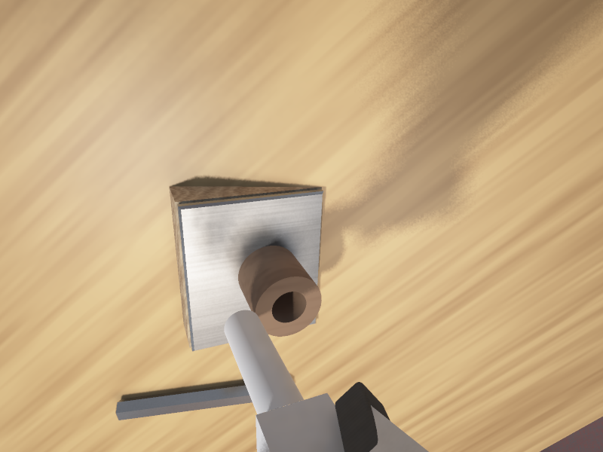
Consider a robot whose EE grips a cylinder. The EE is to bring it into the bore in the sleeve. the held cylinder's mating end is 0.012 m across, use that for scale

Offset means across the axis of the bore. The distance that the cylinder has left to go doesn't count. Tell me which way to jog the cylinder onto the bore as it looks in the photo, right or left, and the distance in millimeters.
Right, 17 millimeters
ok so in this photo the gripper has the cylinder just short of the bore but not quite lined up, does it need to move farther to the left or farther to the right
farther to the right
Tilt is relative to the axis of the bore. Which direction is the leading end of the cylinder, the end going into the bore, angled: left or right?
left
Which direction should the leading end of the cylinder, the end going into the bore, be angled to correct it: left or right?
right
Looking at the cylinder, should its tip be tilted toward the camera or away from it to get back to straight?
toward
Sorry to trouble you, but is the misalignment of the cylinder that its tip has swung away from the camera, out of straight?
Yes
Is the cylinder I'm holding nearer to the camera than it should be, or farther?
It's nearer than it should be.
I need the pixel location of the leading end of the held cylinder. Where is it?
(242, 325)
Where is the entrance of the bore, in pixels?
(289, 307)
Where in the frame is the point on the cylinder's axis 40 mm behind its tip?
(285, 416)
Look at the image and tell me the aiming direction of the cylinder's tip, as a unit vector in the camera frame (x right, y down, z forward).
[-0.39, -0.36, 0.85]
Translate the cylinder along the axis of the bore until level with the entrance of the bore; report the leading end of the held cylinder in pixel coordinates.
(236, 311)
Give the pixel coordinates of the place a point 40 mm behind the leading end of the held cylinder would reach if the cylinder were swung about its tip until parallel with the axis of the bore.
(282, 422)
